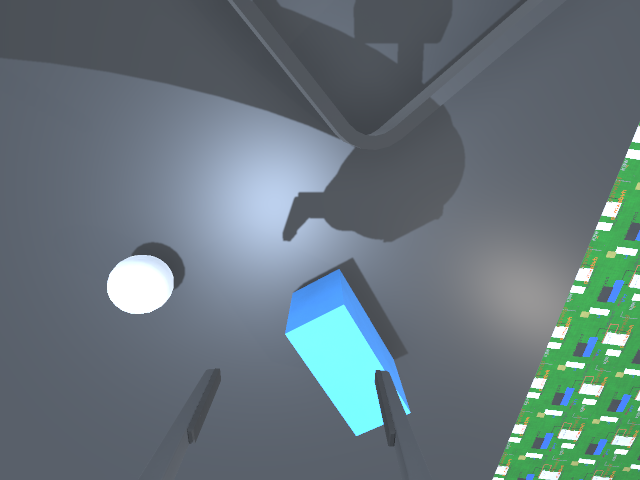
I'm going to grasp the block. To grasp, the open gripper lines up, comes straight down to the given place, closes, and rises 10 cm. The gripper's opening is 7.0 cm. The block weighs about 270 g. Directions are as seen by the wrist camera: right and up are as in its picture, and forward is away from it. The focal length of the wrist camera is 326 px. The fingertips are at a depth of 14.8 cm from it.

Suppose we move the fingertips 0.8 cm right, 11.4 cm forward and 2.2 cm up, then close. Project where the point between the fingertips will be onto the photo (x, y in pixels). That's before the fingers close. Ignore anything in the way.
[317, 288]

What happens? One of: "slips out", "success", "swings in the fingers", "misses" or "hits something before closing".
slips out
